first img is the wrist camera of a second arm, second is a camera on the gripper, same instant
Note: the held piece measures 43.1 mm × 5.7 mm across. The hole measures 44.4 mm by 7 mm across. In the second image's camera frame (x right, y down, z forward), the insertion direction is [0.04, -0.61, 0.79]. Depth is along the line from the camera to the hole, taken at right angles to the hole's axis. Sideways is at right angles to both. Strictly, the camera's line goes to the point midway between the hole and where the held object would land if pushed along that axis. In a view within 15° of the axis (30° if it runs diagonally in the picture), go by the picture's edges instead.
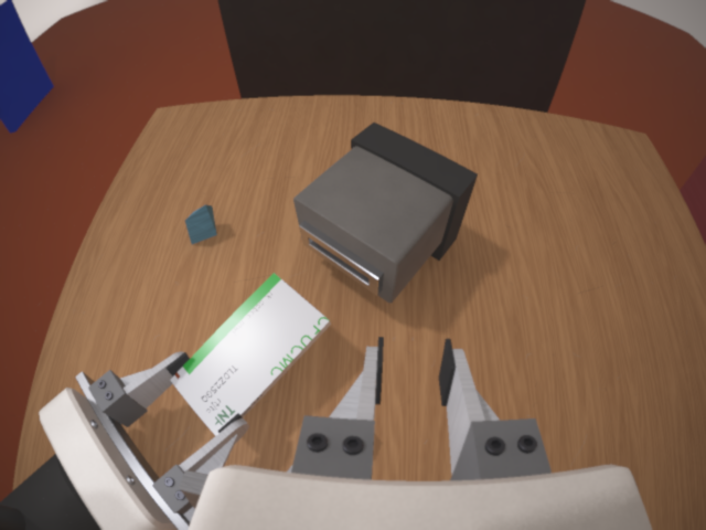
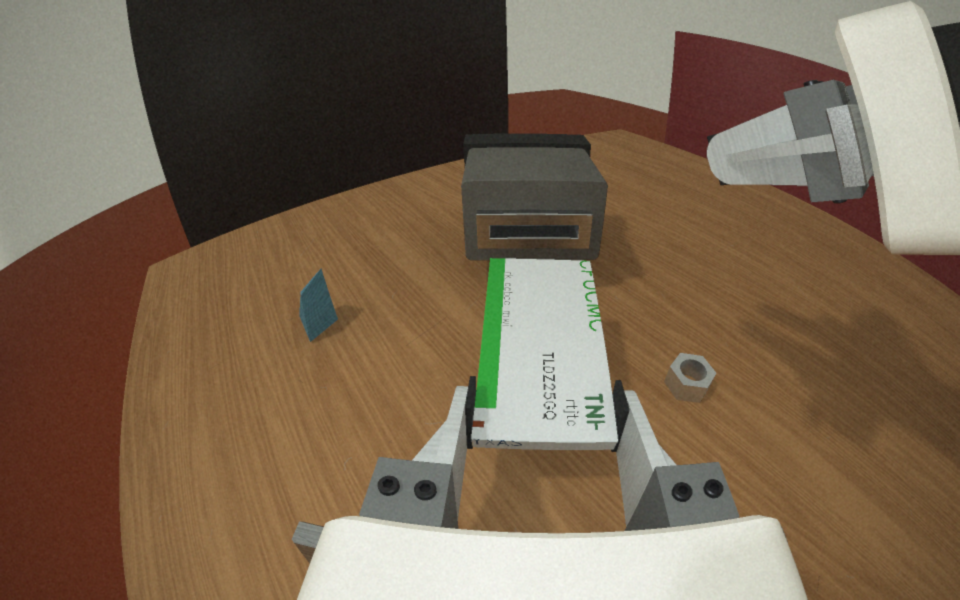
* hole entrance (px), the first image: (337, 260)
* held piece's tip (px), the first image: (301, 297)
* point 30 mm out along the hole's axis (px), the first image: (301, 297)
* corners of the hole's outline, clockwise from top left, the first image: (308, 237), (368, 278), (368, 284), (309, 244)
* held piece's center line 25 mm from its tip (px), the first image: (269, 330)
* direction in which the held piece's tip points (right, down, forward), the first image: [0.66, -0.69, 0.29]
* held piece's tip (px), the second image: (540, 264)
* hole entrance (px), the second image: (534, 231)
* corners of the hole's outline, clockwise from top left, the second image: (489, 225), (579, 225), (577, 238), (490, 238)
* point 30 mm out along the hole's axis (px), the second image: (539, 264)
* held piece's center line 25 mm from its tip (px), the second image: (541, 304)
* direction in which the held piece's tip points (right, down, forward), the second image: [0.08, -0.69, 0.72]
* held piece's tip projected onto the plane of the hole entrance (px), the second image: (534, 231)
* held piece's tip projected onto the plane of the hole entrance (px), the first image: (337, 260)

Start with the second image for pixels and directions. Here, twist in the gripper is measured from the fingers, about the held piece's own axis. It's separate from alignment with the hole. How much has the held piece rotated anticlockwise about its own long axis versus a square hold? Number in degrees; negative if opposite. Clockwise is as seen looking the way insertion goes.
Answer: 1

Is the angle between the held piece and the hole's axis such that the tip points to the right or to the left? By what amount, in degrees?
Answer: 4 deg right

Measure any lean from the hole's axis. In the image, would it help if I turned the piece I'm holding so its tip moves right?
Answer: No

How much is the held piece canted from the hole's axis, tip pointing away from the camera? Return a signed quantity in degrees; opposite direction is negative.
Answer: -5

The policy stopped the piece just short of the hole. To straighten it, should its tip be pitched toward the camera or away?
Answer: Its tip should be pitched away from the camera.

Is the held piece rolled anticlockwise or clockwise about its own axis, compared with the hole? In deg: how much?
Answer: 0 deg

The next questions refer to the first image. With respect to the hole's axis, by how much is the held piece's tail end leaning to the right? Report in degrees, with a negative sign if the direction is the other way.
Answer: 0
